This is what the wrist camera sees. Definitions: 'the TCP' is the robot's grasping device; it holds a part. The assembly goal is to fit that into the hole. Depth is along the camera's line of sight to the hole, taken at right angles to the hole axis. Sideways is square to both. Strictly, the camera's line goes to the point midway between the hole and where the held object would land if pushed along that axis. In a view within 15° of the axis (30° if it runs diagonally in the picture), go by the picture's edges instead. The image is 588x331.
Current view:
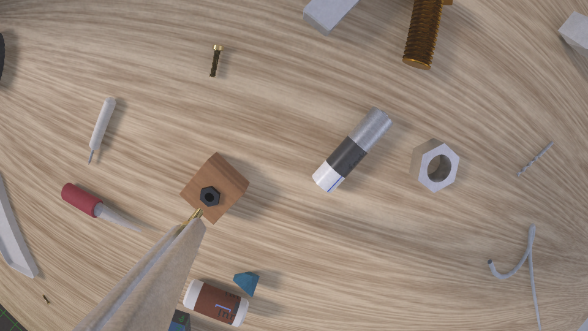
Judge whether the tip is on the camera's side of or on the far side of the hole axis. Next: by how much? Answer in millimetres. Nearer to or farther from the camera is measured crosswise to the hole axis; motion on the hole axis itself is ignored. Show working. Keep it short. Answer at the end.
Tip at (199, 211), hole at (209, 197)
Gap along the axis ≈ 15.2 mm
Pushed straight in, it lands at (209, 198)
Its miss has a component of 0.4 px away from the camera
Scale that way ≈ 1.57 px/mm
Offset = 0.4 / 1.57 = 0.3 mm
So: Far side, 0.3 mm
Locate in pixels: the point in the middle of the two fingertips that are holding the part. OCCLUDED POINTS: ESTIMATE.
(190, 226)
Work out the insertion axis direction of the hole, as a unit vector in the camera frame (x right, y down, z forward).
[0.02, -0.31, 0.95]
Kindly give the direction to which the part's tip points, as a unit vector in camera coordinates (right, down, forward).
[0.02, -0.30, 0.95]
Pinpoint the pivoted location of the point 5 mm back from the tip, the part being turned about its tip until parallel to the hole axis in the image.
(196, 216)
